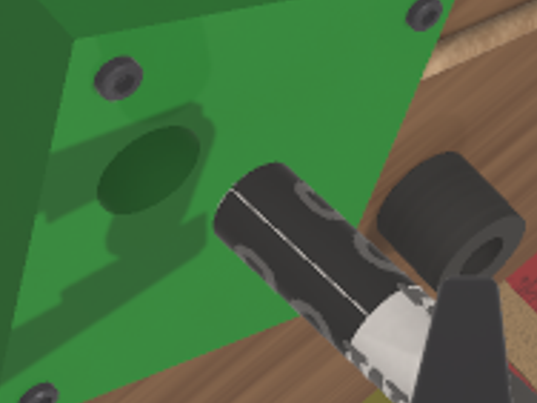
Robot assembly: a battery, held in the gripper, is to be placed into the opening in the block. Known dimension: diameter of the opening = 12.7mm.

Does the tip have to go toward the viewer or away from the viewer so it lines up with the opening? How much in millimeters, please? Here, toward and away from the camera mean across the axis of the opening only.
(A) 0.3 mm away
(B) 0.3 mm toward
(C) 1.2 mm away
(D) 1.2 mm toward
C
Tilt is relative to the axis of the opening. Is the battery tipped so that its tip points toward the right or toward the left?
Its tip points toward the left.
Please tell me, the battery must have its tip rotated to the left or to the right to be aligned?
To the right.
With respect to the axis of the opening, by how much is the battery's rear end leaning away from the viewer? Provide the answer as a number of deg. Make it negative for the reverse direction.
2
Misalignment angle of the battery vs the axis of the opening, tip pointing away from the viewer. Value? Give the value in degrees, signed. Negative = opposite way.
-2
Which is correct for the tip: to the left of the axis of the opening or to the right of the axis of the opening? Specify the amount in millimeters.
5.9 mm right
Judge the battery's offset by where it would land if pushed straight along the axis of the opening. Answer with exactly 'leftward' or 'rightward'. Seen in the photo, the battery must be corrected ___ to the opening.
leftward
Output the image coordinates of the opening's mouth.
[149, 171]
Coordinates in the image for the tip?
[249, 198]
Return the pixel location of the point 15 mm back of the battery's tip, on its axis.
[348, 289]
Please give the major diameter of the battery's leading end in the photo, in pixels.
95
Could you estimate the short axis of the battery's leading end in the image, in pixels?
44
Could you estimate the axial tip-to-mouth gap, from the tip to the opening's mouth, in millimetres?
10.8
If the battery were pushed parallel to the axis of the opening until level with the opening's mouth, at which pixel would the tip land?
[188, 131]
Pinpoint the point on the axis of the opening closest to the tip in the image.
[210, 238]
